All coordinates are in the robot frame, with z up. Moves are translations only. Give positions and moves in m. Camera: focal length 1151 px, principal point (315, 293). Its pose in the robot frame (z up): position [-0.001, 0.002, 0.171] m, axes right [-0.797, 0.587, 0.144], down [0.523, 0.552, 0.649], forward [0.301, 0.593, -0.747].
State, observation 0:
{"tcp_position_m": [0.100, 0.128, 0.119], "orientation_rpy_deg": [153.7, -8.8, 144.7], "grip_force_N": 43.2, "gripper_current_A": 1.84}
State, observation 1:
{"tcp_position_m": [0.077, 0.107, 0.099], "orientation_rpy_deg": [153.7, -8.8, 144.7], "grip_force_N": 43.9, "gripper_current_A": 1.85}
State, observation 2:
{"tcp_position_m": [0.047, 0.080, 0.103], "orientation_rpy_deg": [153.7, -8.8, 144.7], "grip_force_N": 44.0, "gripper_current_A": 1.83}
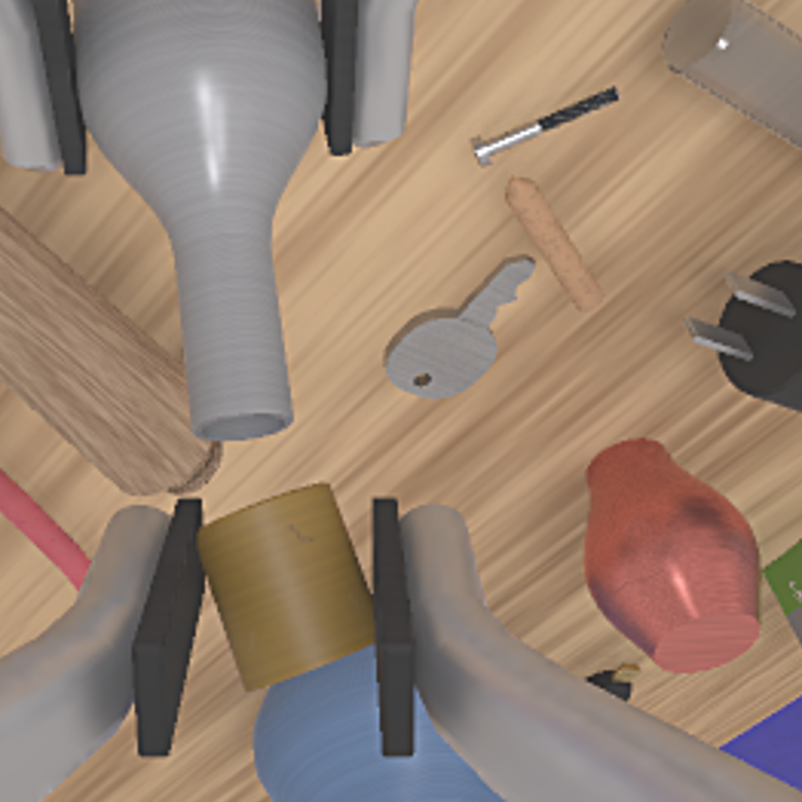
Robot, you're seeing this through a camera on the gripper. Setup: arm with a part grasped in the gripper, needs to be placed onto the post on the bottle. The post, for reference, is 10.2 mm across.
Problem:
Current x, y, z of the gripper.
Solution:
[0.047, 0.080, 0.103]
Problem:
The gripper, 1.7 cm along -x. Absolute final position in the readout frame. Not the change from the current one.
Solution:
[0.030, 0.080, 0.103]
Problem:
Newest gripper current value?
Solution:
1.83 A
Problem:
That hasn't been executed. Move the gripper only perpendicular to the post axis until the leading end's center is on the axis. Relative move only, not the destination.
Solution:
[0.001, 0.000, -0.001]
